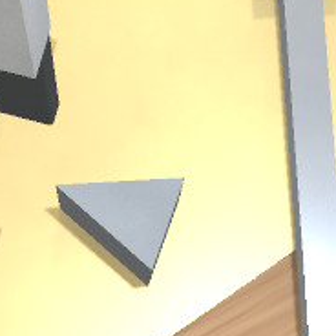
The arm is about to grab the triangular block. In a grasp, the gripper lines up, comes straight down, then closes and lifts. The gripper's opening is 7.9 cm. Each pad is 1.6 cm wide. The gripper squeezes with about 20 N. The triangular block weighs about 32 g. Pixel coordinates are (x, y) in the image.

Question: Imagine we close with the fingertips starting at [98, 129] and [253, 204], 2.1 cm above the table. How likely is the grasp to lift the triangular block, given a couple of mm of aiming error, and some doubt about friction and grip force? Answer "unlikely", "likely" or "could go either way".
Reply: could go either way
